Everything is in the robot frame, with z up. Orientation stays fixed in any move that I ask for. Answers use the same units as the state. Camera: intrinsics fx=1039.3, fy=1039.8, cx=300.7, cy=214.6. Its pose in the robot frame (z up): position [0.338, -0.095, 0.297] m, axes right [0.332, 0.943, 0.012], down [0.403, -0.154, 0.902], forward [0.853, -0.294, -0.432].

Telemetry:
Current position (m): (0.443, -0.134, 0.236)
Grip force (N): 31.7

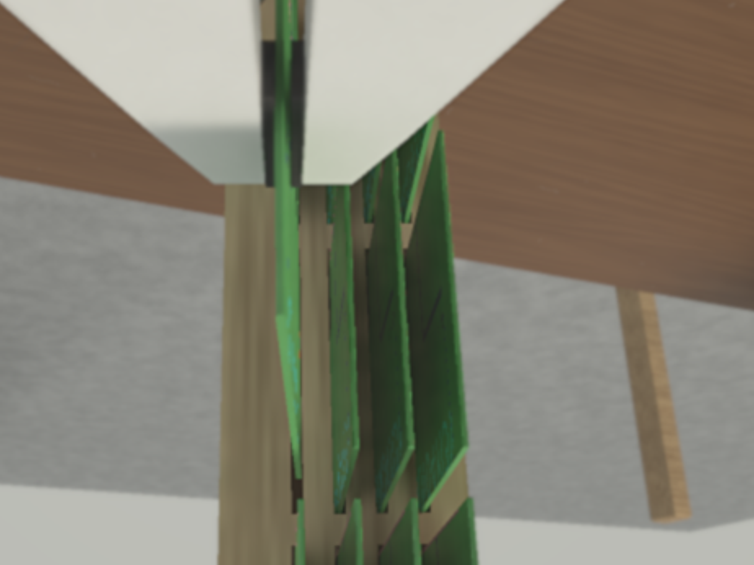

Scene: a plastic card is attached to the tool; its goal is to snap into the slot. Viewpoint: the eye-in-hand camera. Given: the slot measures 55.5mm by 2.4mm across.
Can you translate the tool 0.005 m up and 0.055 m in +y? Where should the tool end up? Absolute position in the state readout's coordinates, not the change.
(0.443, -0.079, 0.241)
